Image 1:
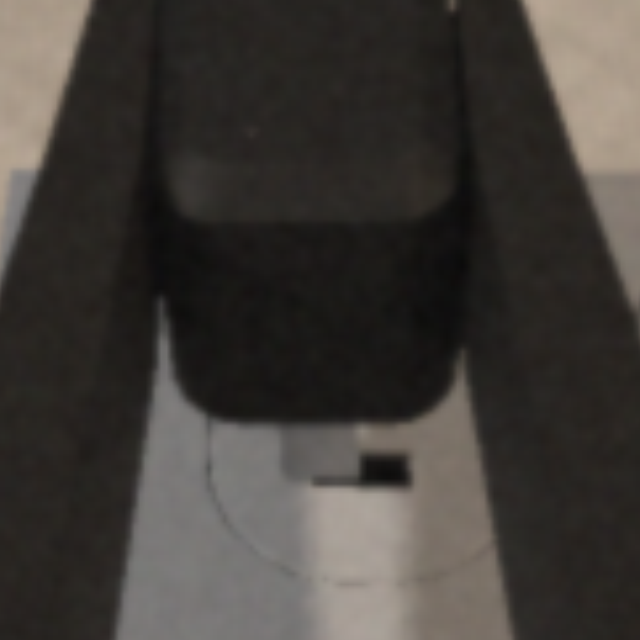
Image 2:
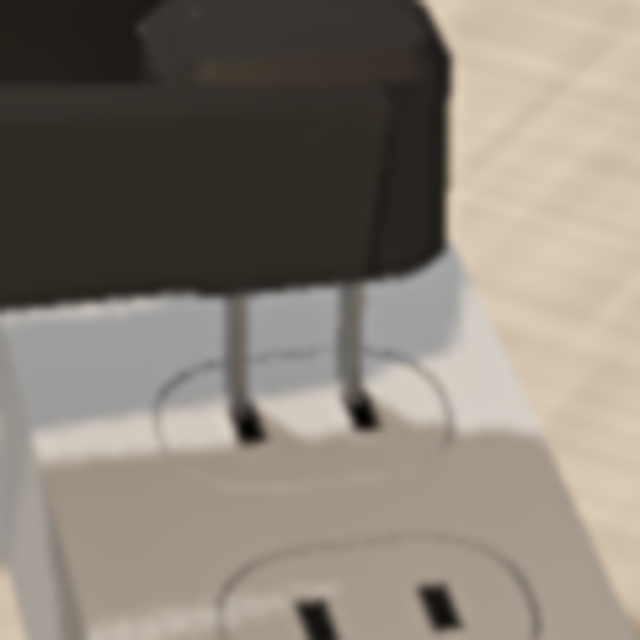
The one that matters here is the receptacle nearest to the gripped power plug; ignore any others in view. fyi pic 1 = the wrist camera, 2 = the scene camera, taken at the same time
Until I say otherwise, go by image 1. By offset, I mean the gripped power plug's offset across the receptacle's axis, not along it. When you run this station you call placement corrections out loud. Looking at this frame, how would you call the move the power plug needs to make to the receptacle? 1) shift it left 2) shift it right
2
